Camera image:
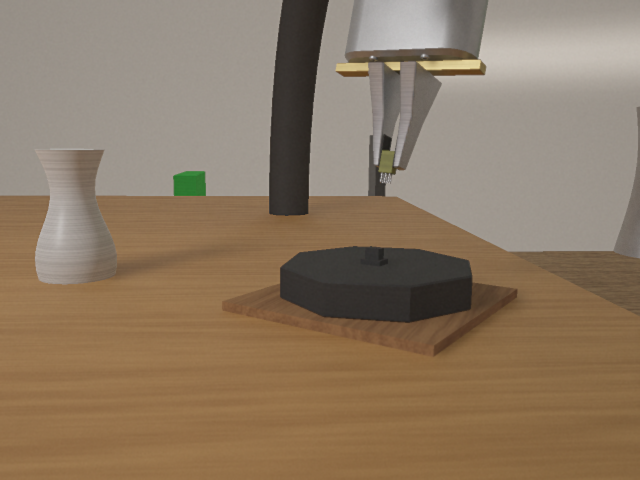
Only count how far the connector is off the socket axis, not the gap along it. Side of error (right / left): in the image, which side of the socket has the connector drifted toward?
Right
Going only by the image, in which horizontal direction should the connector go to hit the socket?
Leftward
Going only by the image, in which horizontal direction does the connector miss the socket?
Rightward
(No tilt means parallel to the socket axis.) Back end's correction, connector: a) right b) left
b
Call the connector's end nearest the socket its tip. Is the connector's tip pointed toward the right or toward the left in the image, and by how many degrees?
Toward the left, 8°
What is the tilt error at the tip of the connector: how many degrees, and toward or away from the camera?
11° toward the camera
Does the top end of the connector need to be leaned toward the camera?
Yes
